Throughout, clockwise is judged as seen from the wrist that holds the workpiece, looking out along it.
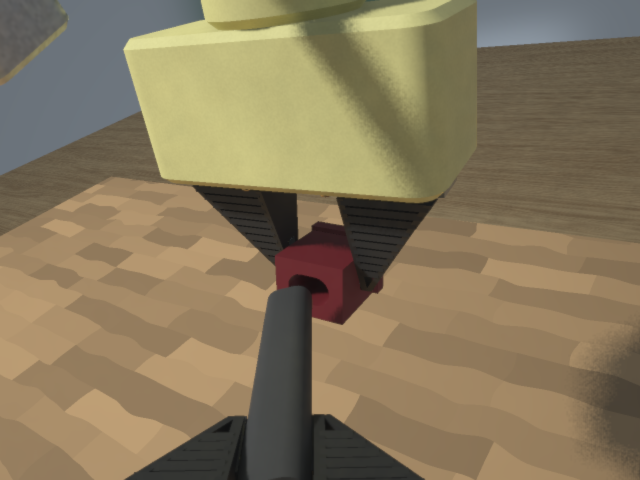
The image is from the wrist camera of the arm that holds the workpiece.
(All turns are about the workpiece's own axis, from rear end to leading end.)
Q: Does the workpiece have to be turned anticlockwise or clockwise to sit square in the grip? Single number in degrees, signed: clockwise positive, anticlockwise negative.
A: 13
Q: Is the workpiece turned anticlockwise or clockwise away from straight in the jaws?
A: Anticlockwise
